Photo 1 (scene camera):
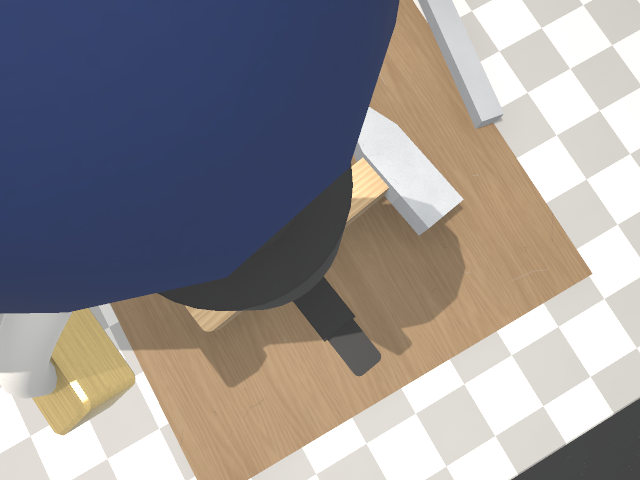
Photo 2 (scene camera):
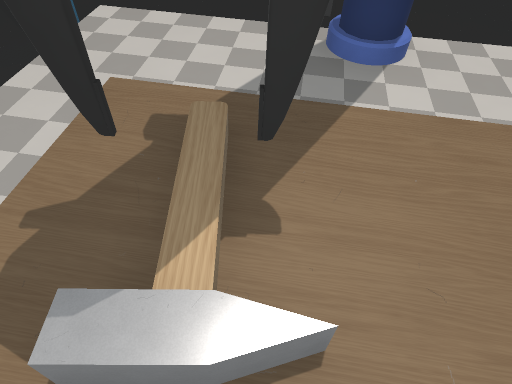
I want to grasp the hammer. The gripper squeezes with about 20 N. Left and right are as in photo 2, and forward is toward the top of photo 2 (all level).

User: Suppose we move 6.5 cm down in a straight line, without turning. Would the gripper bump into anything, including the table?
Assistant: Yes.
